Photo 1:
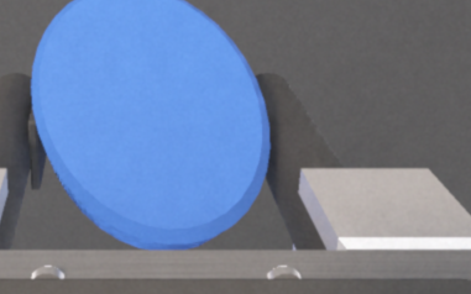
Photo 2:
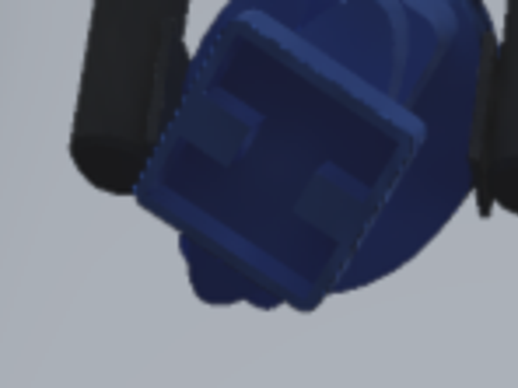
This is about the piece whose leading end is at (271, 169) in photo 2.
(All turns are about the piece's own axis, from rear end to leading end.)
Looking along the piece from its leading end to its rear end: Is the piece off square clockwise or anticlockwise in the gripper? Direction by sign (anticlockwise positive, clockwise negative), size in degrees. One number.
-31
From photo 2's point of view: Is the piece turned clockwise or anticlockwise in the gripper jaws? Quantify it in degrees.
clockwise, 31°
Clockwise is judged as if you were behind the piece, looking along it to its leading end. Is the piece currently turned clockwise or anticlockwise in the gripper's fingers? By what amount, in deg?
anticlockwise, 31°
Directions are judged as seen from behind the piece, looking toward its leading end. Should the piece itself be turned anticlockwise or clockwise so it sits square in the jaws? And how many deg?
clockwise, 31°
